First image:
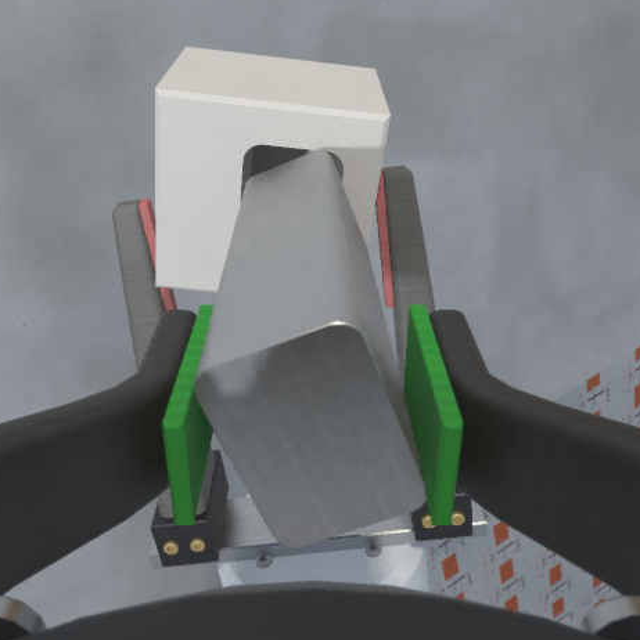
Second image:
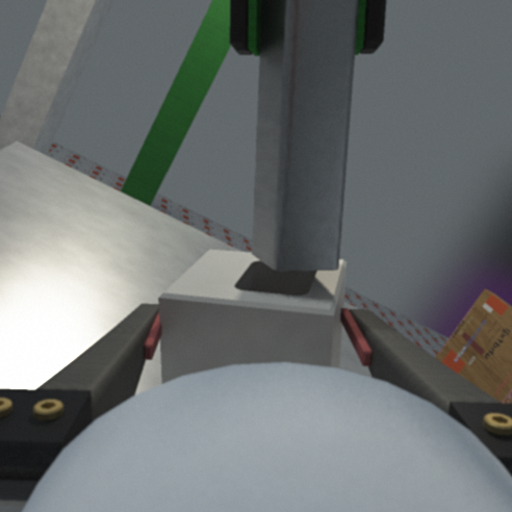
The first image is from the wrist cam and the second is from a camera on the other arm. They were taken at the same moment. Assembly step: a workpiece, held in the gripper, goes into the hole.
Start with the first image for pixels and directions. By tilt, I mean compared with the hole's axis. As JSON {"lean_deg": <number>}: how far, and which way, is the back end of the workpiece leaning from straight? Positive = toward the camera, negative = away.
{"lean_deg": 6}

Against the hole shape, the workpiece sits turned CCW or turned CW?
CCW

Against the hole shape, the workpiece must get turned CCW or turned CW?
CW

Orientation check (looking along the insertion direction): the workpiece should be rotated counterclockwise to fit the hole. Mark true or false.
False

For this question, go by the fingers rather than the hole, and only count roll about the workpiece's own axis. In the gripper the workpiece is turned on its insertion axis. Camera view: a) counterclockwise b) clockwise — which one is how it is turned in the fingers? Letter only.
a

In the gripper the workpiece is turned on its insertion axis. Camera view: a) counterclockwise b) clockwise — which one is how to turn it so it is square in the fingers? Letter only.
b

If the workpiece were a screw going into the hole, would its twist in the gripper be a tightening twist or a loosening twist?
It would be a loosening twist of 22 degrees.

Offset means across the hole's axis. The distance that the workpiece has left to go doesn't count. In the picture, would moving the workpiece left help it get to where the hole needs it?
Yes

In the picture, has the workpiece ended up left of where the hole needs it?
No
